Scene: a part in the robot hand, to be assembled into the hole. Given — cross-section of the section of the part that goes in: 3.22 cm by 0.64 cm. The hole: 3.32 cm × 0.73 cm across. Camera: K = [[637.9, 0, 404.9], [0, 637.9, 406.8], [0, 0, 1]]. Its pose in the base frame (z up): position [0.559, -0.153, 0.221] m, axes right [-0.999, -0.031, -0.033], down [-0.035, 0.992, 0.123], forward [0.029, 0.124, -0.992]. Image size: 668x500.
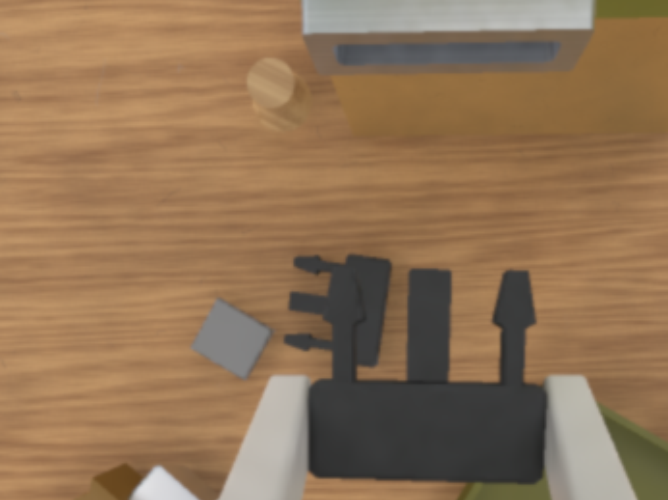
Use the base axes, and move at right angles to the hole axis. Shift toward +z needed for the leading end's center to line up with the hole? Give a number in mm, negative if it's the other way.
-2.1
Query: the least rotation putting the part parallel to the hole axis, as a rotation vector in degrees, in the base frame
[0, 0, 1]
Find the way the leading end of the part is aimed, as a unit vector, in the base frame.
[0.01, -1.00, 0.00]
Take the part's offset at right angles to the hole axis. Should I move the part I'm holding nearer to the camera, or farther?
I should move it farther.
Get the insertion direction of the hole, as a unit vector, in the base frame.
[0.03, -1.00, 0.00]
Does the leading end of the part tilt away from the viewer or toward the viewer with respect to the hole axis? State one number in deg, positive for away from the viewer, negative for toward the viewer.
0
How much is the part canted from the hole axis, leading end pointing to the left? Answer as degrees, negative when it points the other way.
-1
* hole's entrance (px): [445, 53]
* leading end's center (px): [430, 270]
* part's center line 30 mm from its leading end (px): [425, 464]
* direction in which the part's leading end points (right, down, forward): [0.02, -0.99, -0.12]
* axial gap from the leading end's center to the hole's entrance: 31.8 mm
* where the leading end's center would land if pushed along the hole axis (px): [430, 47]
